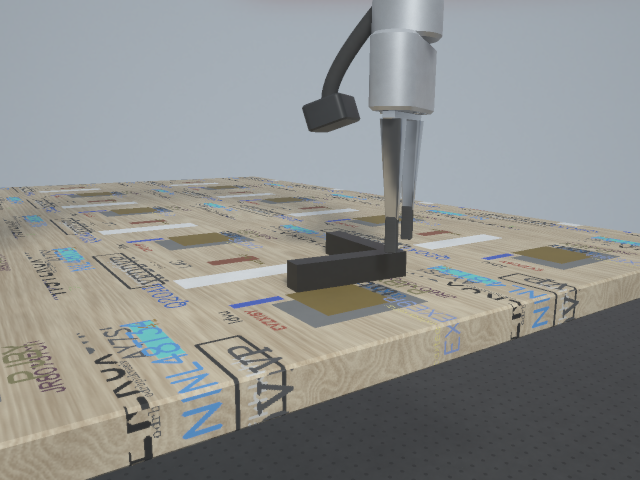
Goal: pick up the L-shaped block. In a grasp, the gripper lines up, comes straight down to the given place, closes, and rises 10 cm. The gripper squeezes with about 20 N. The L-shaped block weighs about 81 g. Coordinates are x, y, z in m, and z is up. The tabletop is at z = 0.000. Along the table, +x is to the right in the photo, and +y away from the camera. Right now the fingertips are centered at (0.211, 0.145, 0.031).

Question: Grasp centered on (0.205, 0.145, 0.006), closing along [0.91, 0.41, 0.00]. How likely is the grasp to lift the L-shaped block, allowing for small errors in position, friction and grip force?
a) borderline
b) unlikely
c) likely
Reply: b
